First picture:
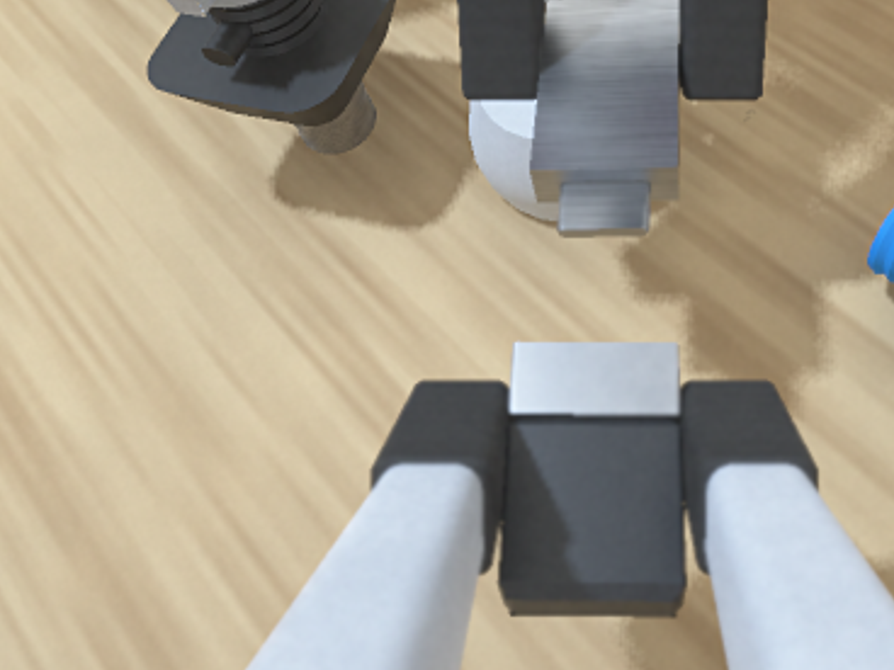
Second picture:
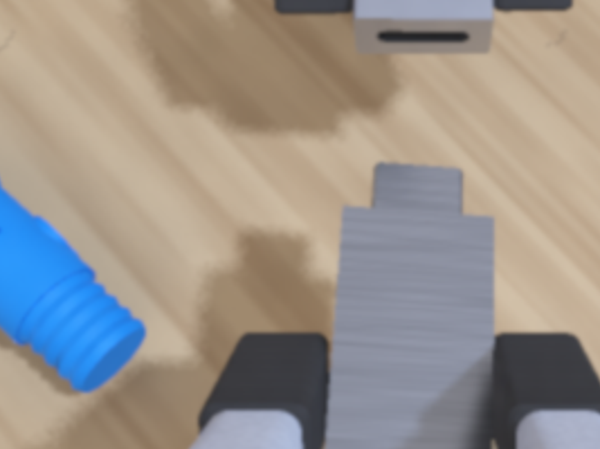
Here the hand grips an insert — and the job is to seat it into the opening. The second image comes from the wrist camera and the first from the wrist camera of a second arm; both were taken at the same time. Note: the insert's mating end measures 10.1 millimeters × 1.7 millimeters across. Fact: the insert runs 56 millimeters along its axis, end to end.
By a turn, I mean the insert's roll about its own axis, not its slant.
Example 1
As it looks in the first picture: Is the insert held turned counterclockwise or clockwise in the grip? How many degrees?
Counterclockwise, 5.2 deg
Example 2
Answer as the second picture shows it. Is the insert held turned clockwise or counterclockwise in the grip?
Clockwise
